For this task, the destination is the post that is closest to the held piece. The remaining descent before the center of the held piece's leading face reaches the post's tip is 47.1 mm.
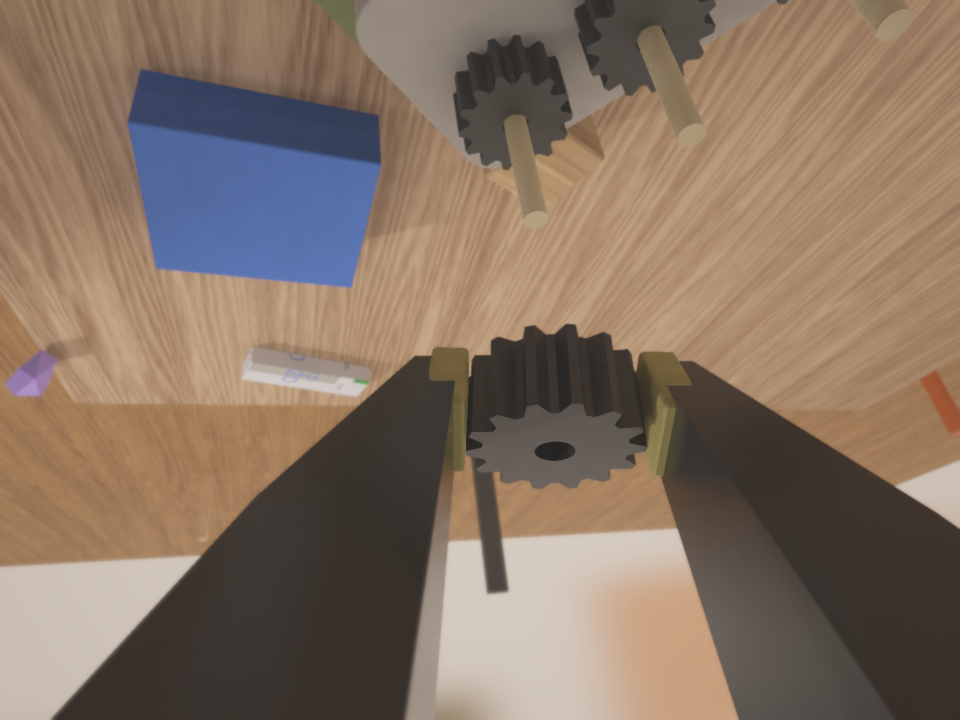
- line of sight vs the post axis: 49°
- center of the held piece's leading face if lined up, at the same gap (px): (574, 396)
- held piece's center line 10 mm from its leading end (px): (553, 422)
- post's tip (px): (536, 220)
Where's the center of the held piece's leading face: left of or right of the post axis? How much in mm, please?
3.6 mm left
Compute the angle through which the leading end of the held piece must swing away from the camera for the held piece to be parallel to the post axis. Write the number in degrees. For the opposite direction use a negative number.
-8
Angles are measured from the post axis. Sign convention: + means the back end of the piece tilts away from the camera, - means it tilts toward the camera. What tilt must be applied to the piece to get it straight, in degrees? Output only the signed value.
+8
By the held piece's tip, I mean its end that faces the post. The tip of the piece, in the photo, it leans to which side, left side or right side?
right
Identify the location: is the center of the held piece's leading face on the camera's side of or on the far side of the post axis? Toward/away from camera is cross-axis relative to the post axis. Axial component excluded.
camera's side
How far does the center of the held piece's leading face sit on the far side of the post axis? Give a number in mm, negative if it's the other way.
-10.9
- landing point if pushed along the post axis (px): (513, 191)
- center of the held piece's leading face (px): (550, 376)
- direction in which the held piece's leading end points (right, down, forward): [0.02, -0.81, 0.59]
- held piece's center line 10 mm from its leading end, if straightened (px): (560, 425)
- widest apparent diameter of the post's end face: 26 px
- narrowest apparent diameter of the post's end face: 17 px
